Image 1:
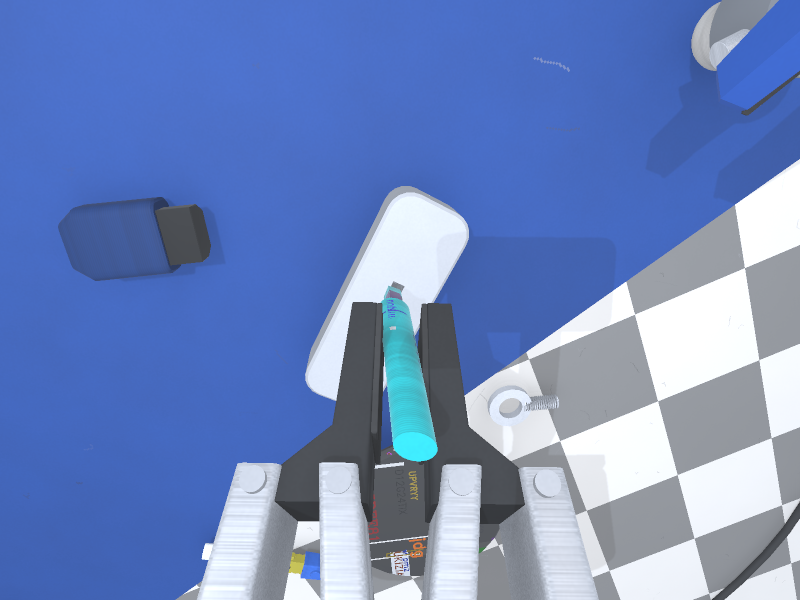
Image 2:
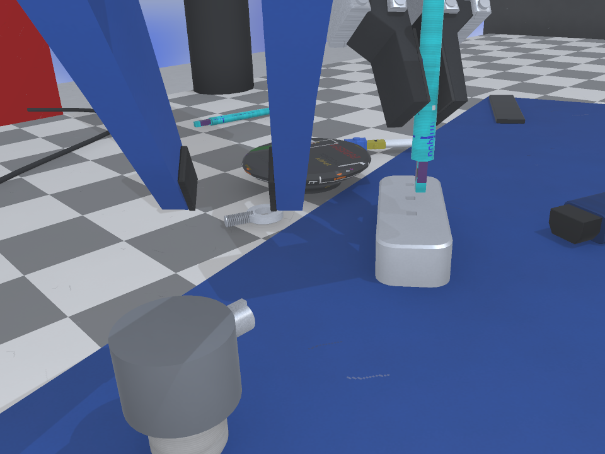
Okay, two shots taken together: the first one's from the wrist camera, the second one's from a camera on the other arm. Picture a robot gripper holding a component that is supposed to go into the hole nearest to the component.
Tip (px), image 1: [392, 293]
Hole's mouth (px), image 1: [396, 289]
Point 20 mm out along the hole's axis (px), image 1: [401, 311]
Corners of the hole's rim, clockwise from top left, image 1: [393, 281], [404, 286], [399, 296], [387, 291]
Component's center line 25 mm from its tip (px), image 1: [396, 324]
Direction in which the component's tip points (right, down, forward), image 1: [-0.07, -0.34, 0.94]
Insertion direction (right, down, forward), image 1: [-0.08, -0.36, 0.93]
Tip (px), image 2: [420, 190]
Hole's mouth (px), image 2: [411, 213]
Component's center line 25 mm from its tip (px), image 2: [424, 131]
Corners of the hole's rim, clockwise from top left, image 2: [406, 211], [416, 211], [416, 215], [406, 215]
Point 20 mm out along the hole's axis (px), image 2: [413, 168]
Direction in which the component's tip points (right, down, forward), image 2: [0.02, 0.91, 0.42]
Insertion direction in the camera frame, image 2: [0.04, 0.91, 0.41]
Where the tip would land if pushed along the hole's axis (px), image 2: [418, 214]
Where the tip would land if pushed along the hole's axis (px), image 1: [389, 282]
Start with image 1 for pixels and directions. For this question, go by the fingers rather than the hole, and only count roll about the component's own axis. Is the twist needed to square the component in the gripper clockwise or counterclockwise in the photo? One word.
counterclockwise
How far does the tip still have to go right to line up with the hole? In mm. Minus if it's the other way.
1.6
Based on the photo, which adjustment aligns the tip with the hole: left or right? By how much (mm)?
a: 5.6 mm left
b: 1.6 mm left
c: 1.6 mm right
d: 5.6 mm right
c
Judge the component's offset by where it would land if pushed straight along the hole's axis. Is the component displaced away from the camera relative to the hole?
No
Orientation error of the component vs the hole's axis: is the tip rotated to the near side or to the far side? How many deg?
Far side, 1 degree
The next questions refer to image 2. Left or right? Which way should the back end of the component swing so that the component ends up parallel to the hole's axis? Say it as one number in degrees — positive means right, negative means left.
-1
